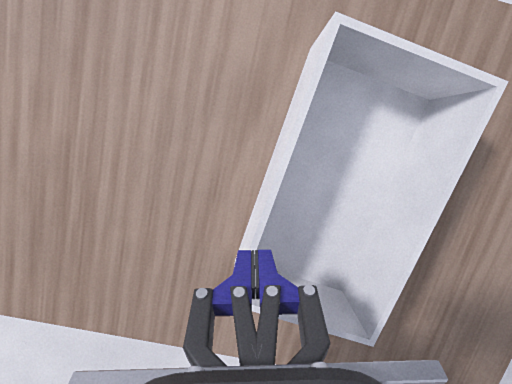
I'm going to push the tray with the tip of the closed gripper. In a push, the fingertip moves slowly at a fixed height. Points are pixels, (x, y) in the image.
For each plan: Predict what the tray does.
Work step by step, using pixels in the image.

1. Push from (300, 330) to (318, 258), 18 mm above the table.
Center of mass: (337, 189)
The line of the push goes through the center of mass.
That leaves almost no lever to turn it.
Answer: It slides along with almost no turn.
